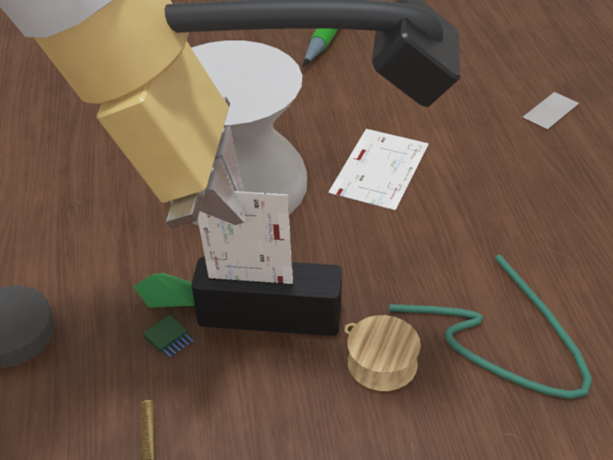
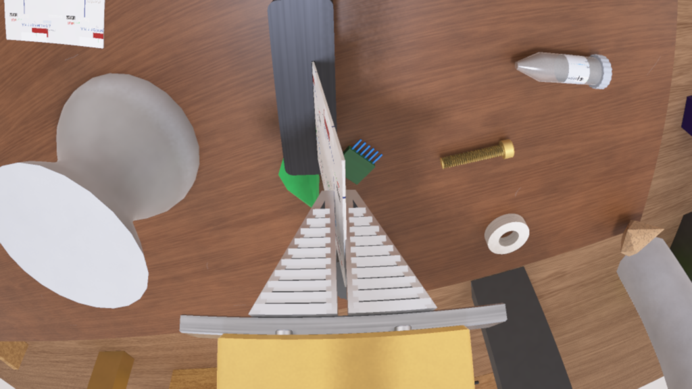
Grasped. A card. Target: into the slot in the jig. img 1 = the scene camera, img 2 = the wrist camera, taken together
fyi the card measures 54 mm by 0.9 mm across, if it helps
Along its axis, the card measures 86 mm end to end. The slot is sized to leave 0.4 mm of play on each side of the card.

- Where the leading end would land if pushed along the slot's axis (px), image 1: x=250, y=280
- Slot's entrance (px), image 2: x=316, y=113
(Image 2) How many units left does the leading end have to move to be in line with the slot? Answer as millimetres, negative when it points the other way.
-0.1
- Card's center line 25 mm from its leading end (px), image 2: x=321, y=137
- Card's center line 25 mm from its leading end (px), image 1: x=247, y=257
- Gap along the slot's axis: 0.4 mm
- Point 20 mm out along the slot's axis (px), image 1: x=248, y=259
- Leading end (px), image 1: x=250, y=280
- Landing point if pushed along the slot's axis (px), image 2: x=315, y=113
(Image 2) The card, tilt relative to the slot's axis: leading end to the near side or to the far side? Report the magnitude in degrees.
Far side, 1°
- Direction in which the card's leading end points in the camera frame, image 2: [-0.17, -0.60, 0.78]
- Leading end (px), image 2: x=315, y=113
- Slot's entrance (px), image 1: x=250, y=281
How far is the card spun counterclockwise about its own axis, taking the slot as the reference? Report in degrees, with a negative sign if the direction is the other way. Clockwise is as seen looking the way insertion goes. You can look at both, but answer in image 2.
0
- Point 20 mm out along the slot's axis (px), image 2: x=314, y=132
